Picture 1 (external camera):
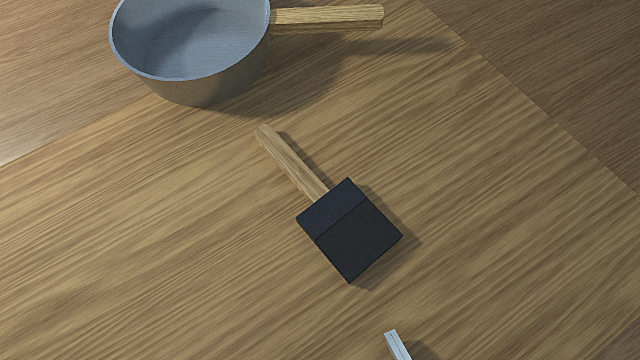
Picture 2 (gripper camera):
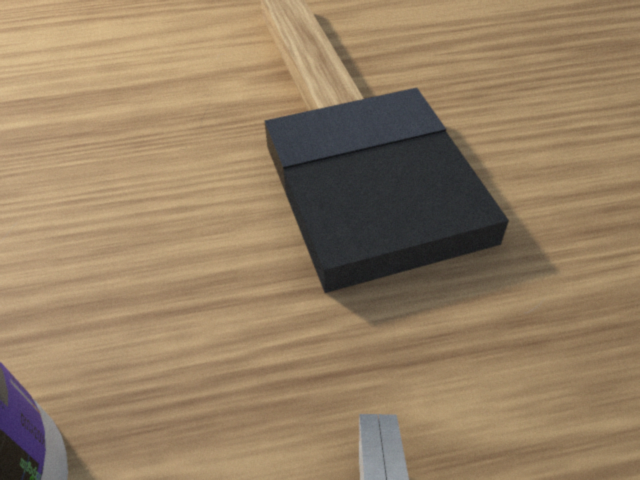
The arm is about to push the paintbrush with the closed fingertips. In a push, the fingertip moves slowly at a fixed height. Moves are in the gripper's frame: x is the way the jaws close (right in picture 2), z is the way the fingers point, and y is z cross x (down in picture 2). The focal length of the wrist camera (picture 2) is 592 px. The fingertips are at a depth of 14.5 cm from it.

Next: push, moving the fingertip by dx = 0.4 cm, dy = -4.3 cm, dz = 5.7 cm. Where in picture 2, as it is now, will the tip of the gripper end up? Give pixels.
(379, 219)

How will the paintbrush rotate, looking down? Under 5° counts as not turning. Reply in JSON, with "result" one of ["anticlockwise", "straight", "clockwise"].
{"result": "straight"}

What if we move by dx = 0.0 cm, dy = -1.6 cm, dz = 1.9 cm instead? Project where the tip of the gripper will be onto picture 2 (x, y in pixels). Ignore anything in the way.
(372, 343)
